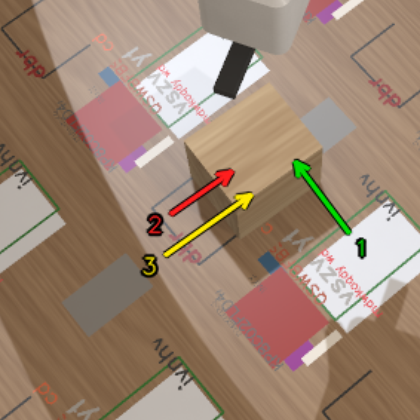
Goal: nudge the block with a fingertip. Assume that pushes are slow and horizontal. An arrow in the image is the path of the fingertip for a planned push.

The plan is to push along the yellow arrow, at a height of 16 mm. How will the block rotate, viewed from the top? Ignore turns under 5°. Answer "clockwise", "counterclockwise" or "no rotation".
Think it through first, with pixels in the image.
The push goes from (166, 254) to (250, 195).
In the image, it goes mostly right.
The center of mass is at (254, 162). Projected to the push's height, it's at (255, 169).
The push's line passes below the center of mass.
Pushing right, below the center of mass, turns it counterclockwise.
Answer: counterclockwise
